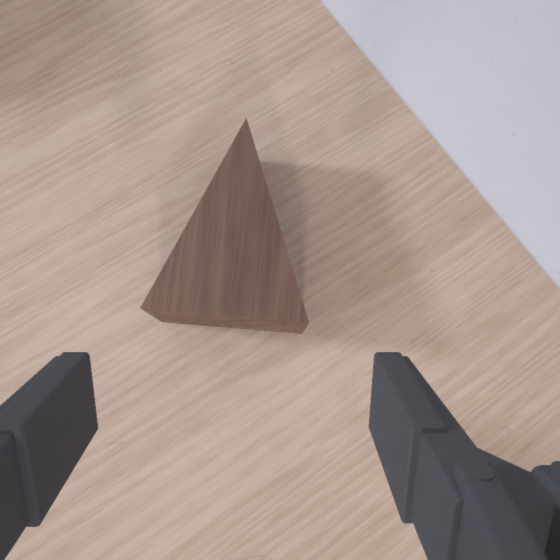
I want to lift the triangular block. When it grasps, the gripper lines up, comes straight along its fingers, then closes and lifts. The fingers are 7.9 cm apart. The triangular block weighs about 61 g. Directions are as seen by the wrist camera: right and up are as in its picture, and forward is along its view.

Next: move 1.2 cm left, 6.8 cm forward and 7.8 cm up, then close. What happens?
It's held firmly, and lifts cleanly.
